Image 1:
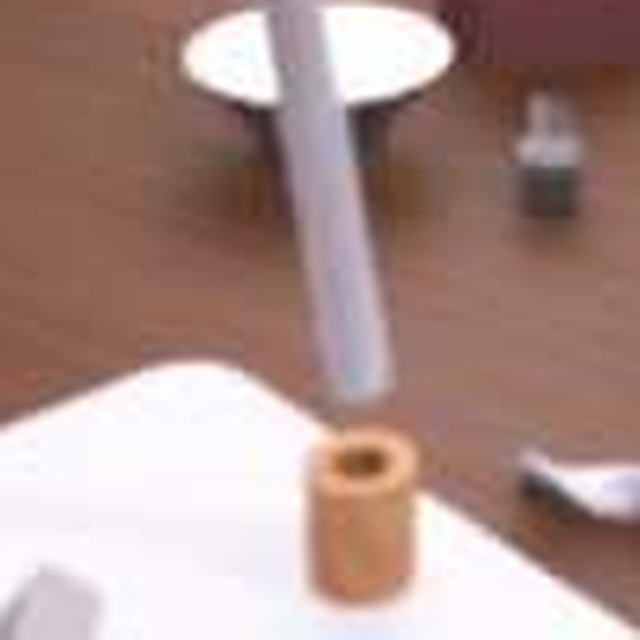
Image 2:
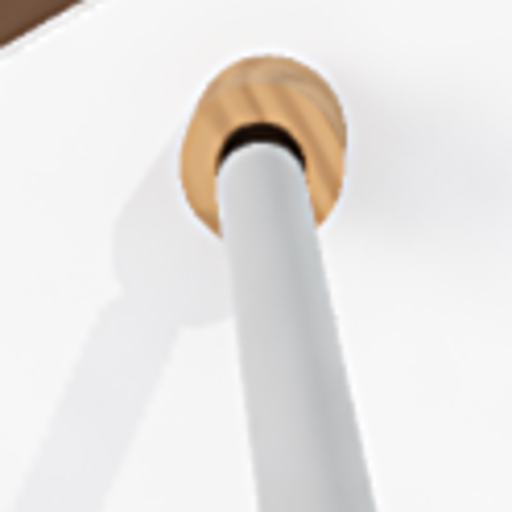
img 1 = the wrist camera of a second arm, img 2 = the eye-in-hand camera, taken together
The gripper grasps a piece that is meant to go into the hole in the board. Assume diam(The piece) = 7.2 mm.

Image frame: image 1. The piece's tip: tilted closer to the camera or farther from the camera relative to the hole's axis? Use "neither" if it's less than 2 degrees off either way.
Farther
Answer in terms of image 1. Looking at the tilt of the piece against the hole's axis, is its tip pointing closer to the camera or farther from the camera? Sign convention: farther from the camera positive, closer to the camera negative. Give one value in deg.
7
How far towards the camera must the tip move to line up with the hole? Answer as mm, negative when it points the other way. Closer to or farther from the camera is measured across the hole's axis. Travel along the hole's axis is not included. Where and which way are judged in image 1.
0
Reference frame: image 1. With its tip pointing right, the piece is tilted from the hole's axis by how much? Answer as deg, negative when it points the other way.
7
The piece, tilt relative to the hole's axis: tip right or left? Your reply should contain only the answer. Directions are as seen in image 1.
Right
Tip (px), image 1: (361, 383)
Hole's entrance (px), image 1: (359, 461)
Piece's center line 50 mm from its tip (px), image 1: (292, 9)
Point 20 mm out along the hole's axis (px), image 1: (354, 314)
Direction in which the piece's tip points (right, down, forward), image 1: [0.13, 0.87, 0.48]
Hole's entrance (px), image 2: (261, 167)
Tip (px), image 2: (261, 187)
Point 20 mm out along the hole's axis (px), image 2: (250, 216)
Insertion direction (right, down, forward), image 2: [0.00, -0.43, 0.90]
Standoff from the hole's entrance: 11 mm
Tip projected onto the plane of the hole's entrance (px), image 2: (266, 161)
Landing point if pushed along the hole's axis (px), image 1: (363, 463)
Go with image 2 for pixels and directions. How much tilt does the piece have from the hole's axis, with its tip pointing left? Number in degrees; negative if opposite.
5
